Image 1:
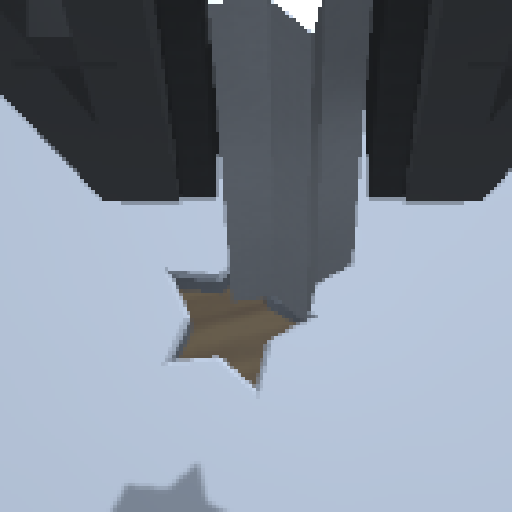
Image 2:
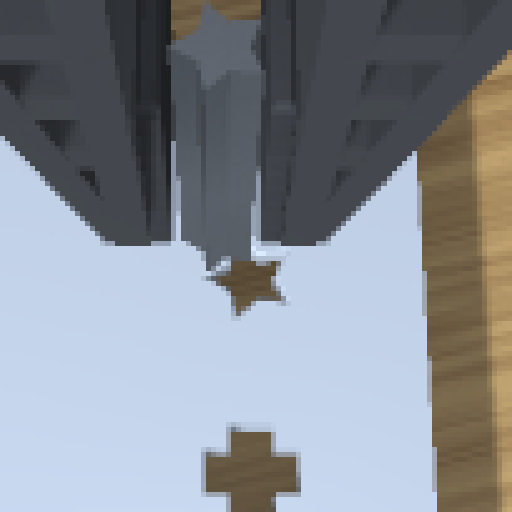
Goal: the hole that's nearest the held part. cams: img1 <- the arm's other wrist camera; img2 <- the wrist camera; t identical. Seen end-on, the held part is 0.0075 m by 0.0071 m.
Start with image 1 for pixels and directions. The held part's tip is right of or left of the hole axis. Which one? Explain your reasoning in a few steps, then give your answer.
Tip at (286, 264), hole at (232, 317)
Gap along the axis ≈ 10.8 mm
Pushed straight in, it lands at (286, 319)
Its miss has a component of 54.0 px right
Scale that way ≈ 15.62 px/mm
Offset = 54.0 / 15.62 = 3.5 mm
Answer: right
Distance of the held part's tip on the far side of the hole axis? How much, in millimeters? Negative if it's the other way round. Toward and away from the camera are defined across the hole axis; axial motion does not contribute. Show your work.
Image 1: tip at (286, 264), hole at (232, 317)
Image 2: tip at (219, 239), hole at (250, 275)
Let g be the gap along the axis, d the offset away from image 1's camera, and s the offset to the right in image 1
s ≈ 3.5 mm
In image 1 it looks 2.9 mm out along the axis: 0.31 g + 0.95 d - 0.04 s = 2.9
In image 2 it looks 3.5 mm out along the axis: 0.33 g - 0.93 d - 0.12 s = 3.5
Solving: g = 10.9 mm, d = -0.4 mm
Answer: -0.4
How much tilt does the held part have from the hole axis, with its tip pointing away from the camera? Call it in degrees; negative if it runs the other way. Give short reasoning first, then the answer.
If it were straight, the held part would be seen about 19° from end-on
It's seen about 19° from end-on
Its tail end leans 19 - 19 = 0°
Answer: 0
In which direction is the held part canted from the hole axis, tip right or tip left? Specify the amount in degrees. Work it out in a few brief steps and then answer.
Tip at (286, 264)
30 mm back along its center line: (284, 52)
If it were straight, that would be at (284, 52)
The difference has a component of 0.0 px right
At about 21.44 px/mm, that's 0.0 / 21.44 = 0.0 mm
Its tail end leans asin(0.0 / 30) = 0° that way
Answer: 0 deg
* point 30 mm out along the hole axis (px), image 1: (217, 137)
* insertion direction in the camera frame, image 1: [0.00, 0.33, 0.94]
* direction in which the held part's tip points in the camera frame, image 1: [0.00, 0.33, 0.94]
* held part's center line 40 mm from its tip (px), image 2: (220, 46)
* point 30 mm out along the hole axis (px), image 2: (258, 164)
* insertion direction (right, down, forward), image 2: [0.00, 0.33, 0.94]
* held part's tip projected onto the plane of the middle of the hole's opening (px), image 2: (219, 274)
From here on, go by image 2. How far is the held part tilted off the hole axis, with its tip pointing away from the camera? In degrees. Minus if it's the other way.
0
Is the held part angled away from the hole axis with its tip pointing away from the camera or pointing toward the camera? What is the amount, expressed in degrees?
0 deg
